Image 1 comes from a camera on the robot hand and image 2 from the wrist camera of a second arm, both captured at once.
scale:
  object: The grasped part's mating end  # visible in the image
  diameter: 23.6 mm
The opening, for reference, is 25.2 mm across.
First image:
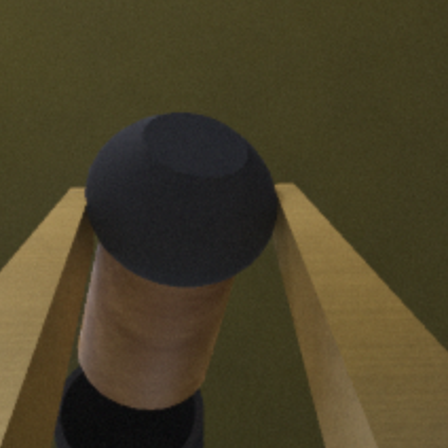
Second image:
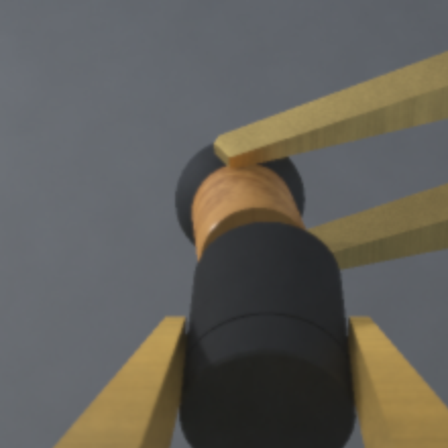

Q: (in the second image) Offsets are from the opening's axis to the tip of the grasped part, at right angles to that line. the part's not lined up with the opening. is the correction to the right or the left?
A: to the right
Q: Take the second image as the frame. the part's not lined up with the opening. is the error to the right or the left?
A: to the left
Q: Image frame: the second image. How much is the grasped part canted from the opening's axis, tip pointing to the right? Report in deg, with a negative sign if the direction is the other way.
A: +6
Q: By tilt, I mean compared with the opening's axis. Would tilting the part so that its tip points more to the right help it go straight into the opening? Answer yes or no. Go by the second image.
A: no
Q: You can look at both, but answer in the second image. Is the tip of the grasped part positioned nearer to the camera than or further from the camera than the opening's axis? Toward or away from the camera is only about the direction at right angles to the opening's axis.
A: further
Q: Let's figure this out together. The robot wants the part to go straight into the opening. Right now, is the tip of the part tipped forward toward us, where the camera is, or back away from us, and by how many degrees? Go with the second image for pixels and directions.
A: Forward toward us, 12 degrees.
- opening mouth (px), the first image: [128, 410]
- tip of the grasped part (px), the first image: [141, 358]
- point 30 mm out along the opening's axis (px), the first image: [119, 306]
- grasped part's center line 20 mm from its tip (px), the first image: [162, 276]
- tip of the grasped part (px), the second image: [256, 259]
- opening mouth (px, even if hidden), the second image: [267, 283]
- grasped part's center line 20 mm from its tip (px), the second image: [246, 225]
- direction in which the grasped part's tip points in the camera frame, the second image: [0.11, 0.35, -0.93]
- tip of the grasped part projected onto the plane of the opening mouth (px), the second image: [255, 296]
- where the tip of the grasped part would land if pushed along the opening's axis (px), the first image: [144, 399]
